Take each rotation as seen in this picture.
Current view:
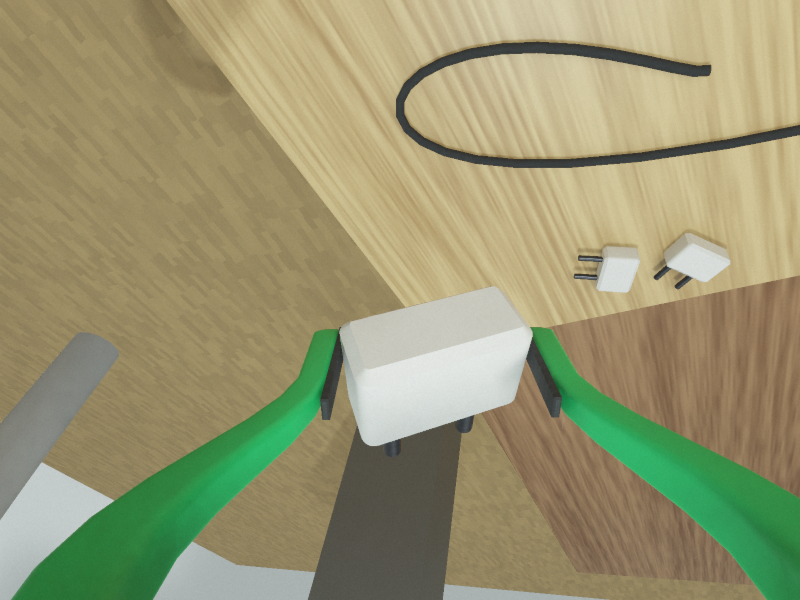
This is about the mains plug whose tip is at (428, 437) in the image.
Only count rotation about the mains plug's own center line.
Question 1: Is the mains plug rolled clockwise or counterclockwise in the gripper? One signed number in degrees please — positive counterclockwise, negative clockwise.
+19

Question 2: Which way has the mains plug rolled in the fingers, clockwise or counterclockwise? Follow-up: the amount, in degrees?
19 degrees counterclockwise
